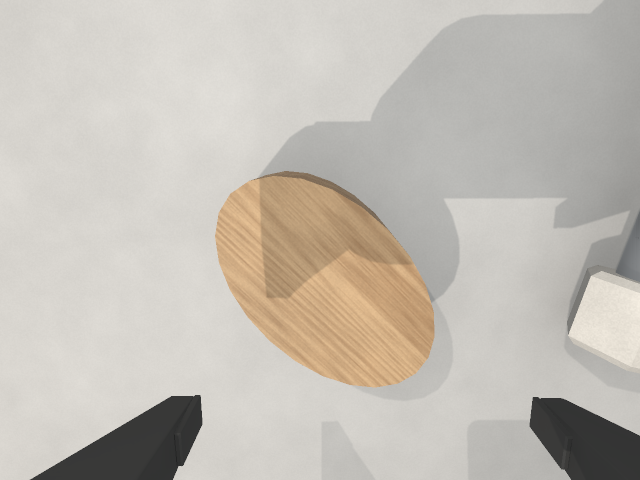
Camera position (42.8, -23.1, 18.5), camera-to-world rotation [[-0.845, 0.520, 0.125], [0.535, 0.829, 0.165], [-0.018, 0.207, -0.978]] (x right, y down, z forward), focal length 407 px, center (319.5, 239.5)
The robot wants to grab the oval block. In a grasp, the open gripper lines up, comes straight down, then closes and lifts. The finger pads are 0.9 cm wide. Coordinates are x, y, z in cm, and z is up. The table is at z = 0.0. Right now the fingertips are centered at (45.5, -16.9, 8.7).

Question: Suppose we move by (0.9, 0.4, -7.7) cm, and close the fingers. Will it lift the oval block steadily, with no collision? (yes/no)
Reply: no

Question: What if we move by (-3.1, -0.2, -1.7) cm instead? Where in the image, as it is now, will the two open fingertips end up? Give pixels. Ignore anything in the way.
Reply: (298, 322) and (595, 322)

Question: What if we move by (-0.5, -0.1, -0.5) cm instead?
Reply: (218, 386) and (535, 388)

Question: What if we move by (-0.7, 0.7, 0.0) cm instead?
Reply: (236, 417) and (564, 419)

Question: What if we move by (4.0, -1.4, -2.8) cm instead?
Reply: (109, 383) and (366, 385)
